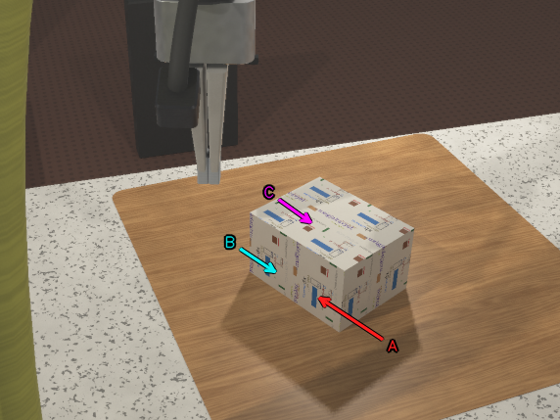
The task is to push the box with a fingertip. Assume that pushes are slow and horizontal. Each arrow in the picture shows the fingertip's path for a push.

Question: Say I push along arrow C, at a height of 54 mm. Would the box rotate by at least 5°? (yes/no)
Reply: no
